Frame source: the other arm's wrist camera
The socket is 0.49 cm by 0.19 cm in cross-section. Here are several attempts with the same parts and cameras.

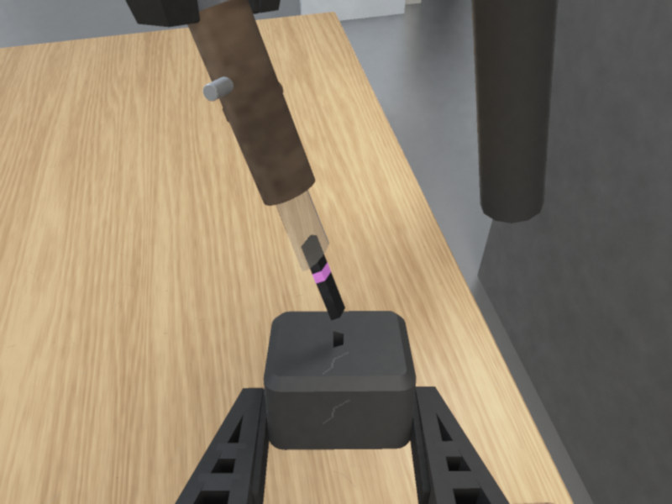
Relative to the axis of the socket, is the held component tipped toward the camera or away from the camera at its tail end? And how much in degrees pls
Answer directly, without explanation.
Away, 5°

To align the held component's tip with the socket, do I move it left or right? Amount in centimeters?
0.0 cm

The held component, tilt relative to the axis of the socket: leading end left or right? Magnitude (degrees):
Right, 19°

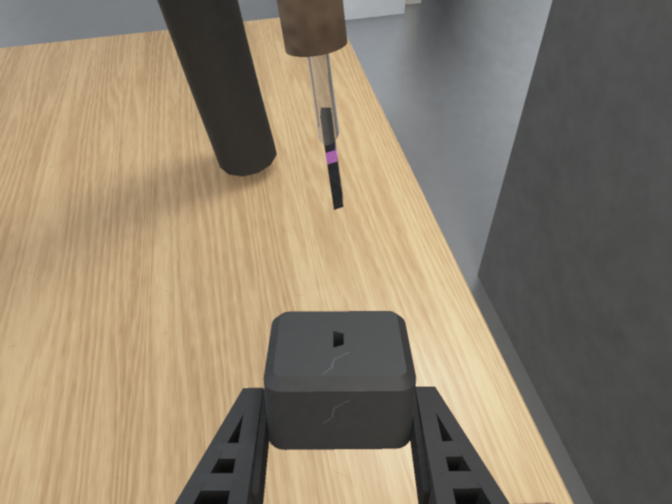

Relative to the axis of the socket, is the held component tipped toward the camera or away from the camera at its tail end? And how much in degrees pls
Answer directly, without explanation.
Toward, 4°

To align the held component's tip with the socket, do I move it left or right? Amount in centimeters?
0.0 cm

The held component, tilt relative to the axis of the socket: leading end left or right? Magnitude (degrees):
Right, 7°

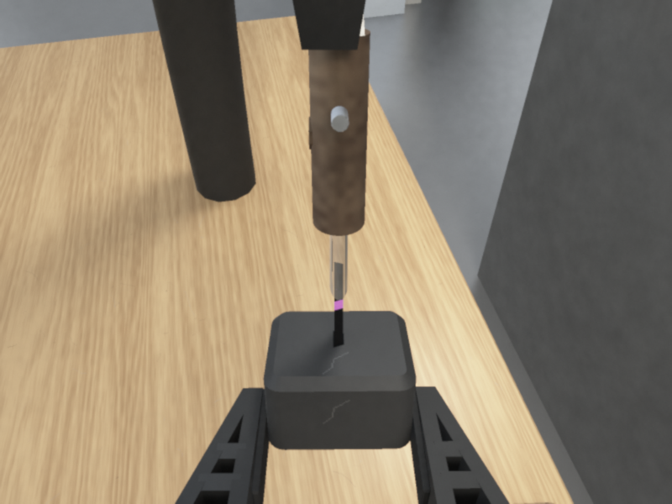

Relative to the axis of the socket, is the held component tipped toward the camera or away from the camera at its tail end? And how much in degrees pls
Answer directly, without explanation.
0°

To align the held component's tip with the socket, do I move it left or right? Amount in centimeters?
0.0 cm

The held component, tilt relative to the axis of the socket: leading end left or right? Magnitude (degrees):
0°

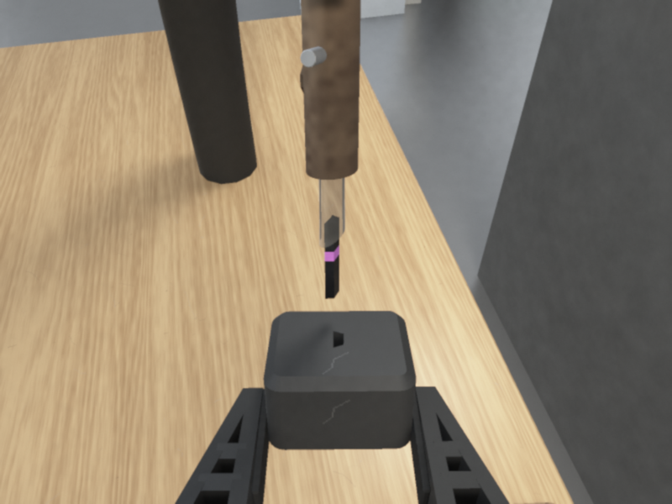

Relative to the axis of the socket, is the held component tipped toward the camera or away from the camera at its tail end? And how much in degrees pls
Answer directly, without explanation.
Away, 3°

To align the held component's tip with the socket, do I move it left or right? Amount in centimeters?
Right, 0.1 cm

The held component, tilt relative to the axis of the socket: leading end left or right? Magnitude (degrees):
0°

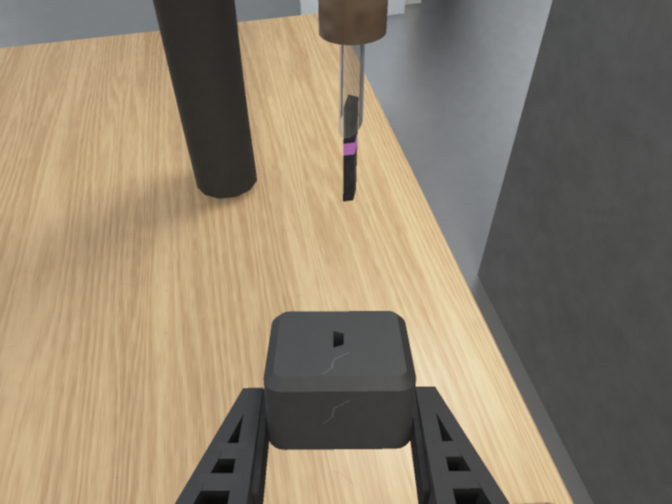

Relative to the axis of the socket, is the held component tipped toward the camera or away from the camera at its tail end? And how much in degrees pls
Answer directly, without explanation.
Toward, 9°

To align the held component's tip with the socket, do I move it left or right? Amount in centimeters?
Left, 0.2 cm

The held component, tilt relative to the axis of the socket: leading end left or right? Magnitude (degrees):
0°

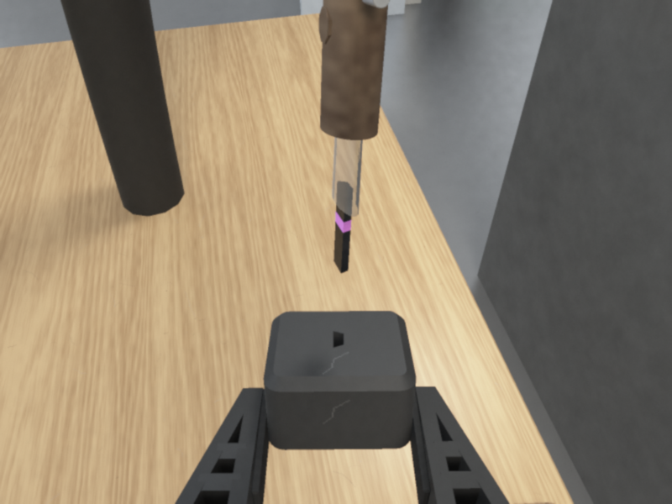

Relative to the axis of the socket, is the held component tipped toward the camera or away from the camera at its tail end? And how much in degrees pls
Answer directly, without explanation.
0°

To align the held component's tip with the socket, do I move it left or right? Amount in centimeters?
0.0 cm

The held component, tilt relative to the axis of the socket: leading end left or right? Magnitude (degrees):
Left, 2°

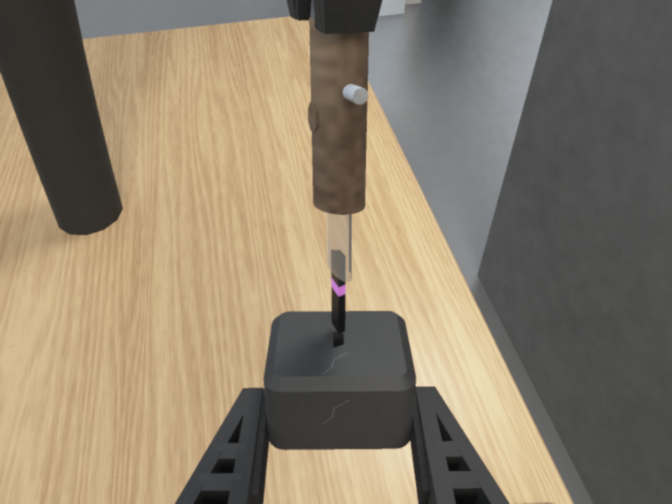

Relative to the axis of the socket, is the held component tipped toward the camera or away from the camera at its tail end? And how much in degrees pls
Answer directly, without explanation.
Away, 6°

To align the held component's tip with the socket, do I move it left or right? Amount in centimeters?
0.0 cm

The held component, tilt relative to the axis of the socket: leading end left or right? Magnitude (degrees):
0°

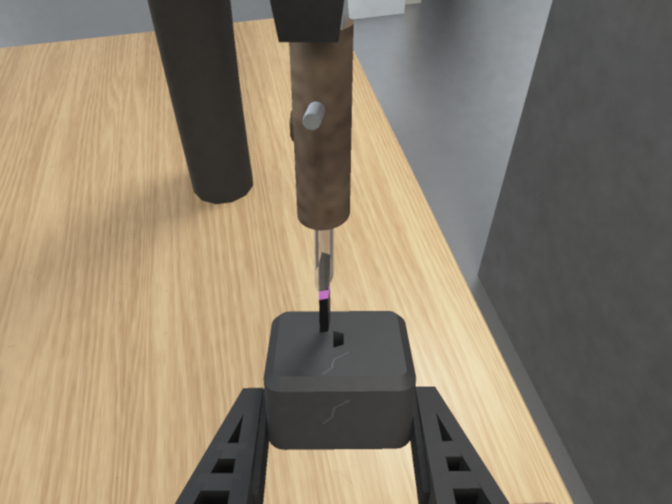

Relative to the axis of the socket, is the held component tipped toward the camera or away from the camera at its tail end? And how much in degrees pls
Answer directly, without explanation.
Toward, 5°

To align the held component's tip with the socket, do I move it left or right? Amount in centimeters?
Right, 0.2 cm

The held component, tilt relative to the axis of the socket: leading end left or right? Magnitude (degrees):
0°
